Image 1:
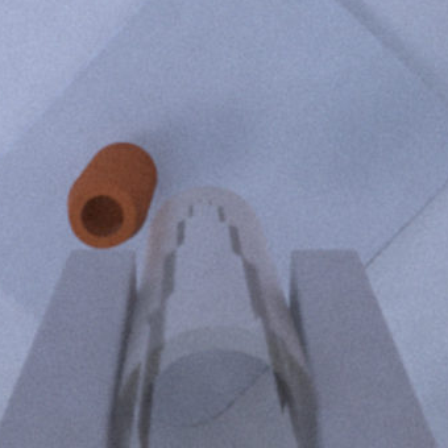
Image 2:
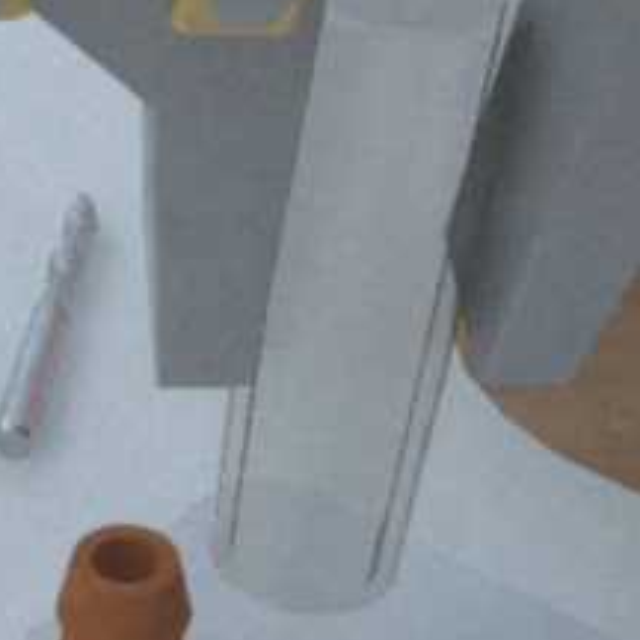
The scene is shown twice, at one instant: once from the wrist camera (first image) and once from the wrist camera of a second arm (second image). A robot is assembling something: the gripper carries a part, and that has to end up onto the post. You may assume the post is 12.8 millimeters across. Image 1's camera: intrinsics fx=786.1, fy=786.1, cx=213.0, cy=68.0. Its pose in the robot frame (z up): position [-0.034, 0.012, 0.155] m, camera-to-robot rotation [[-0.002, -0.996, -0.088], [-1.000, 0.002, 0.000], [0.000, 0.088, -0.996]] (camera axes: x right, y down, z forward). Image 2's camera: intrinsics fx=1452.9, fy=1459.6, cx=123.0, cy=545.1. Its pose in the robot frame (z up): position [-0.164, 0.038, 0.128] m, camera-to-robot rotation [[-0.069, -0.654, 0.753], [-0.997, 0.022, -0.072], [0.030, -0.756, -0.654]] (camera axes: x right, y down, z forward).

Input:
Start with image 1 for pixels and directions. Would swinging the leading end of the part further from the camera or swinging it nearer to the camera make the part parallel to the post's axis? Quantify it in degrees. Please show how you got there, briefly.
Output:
Leading end at (206, 242)
30 mm back along its center line: (211, 329)
If it were straight, that would be at (203, 330)
The difference has a component of 2.3 px nearer to the camera
At about 9.15 px/mm, that's 2.3 / 9.15 = 0.3 mm
Its back end leans asin(0.3 / 30) = 1° that way, so its leading end points further from the camera
Final answer: 1° nearer
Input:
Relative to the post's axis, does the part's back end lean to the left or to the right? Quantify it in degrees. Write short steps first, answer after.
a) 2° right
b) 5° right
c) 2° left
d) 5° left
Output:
Leading end at (206, 242)
30 mm back along its center line: (211, 329)
If it were straight, that would be at (203, 330)
The difference has a component of 7.9 px to the right
At about 9.42 px/mm, that's 7.9 / 9.42 = 0.8 mm
Its back end leans asin(0.8 / 30) = 2° that way, so its leading end points to the left
Final answer: a
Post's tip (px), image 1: (102, 216)
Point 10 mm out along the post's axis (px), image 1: (91, 236)
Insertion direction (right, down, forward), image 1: [0.00, -0.09, 1.00]
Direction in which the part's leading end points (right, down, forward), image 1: [-0.03, -0.09, 1.00]
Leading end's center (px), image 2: (303, 551)
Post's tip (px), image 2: (125, 559)
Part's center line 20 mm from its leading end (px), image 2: (338, 360)
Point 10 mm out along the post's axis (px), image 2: (129, 471)
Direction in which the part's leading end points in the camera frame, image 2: [-0.06, 0.76, 0.65]
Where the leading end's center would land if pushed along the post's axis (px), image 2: (299, 578)
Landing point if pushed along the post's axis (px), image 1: (206, 236)
